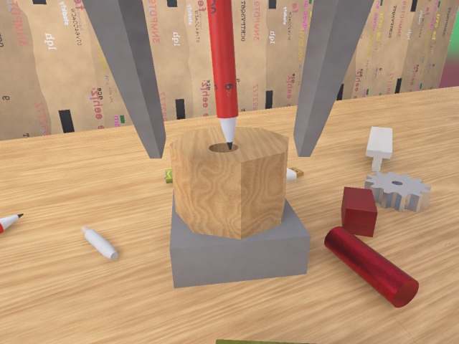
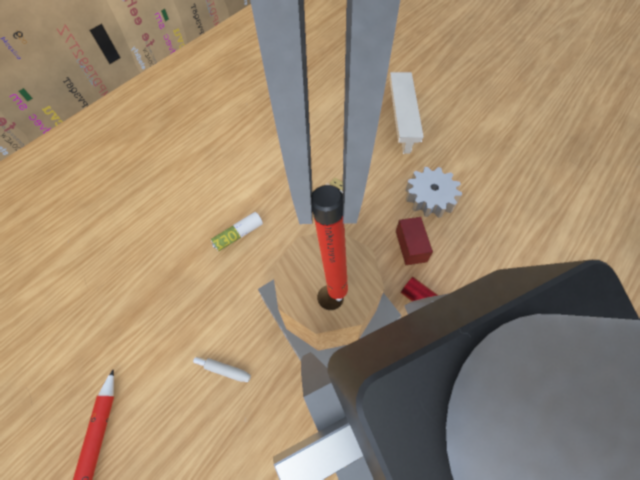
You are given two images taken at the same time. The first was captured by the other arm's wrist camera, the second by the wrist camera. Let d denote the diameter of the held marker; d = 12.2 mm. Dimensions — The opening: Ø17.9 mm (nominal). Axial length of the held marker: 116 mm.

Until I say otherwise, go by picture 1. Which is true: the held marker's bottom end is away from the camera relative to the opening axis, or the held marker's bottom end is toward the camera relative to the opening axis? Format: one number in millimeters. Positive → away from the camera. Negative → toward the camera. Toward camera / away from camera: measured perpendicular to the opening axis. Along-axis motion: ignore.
-4.5
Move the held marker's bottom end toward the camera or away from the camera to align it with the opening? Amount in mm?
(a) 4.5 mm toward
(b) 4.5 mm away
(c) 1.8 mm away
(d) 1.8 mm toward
b
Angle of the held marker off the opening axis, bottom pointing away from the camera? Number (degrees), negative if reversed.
-1
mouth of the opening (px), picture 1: (223, 147)
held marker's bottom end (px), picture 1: (230, 149)
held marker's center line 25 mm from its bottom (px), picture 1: (227, 106)
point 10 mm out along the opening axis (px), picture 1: (223, 131)
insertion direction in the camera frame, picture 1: [0.02, 0.92, 0.39]
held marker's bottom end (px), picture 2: (339, 300)
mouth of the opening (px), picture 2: (330, 297)
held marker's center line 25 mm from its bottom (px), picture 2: (337, 286)
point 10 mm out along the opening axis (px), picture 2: (330, 291)
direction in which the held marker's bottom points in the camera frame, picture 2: [0.09, 0.48, 0.87]
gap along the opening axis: 0.2 mm
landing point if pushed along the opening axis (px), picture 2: (339, 300)
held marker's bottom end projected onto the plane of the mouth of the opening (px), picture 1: (230, 149)
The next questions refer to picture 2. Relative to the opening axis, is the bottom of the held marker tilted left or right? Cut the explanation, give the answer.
right
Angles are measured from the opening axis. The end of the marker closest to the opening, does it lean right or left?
It leans right.
